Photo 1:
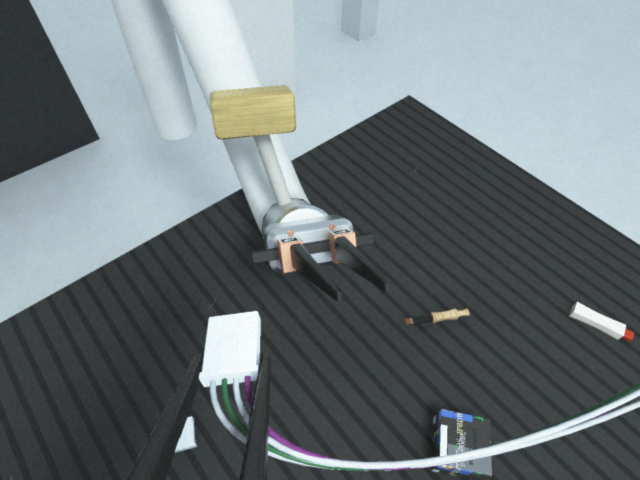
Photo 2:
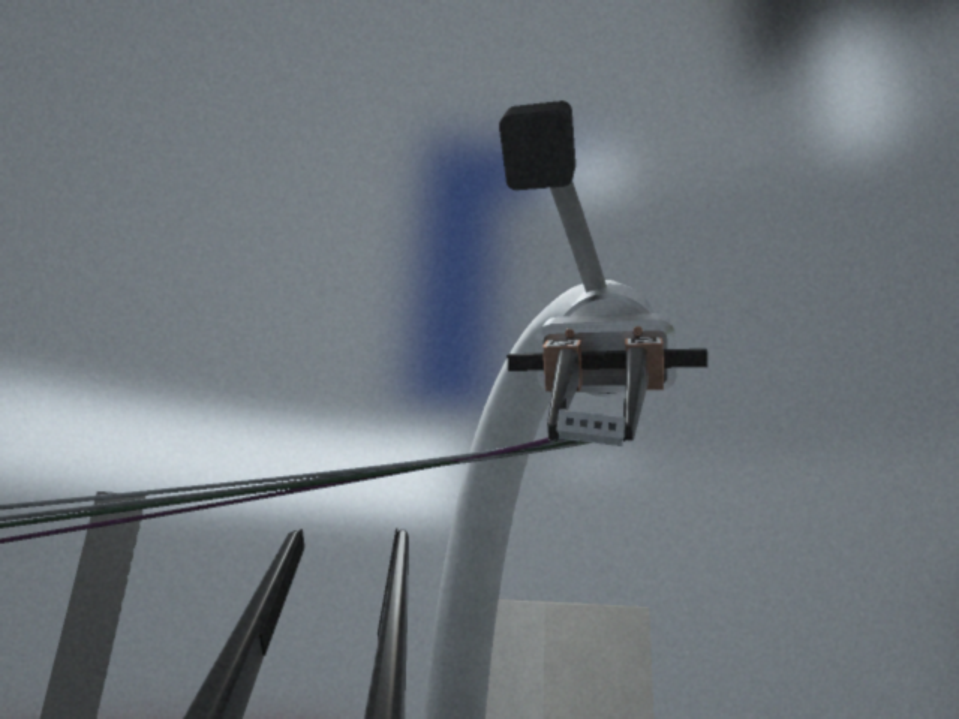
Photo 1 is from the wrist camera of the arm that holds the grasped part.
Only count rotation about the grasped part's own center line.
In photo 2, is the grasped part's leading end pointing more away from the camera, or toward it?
toward
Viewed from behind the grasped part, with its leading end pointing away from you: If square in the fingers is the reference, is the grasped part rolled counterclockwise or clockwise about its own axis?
counterclockwise
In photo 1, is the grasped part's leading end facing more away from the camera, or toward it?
away
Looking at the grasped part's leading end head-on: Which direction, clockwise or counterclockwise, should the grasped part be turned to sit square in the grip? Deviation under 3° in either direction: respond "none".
counterclockwise
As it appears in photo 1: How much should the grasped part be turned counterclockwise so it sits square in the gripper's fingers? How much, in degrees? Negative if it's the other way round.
-7
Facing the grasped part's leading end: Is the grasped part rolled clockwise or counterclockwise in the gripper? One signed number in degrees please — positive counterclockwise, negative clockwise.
-7
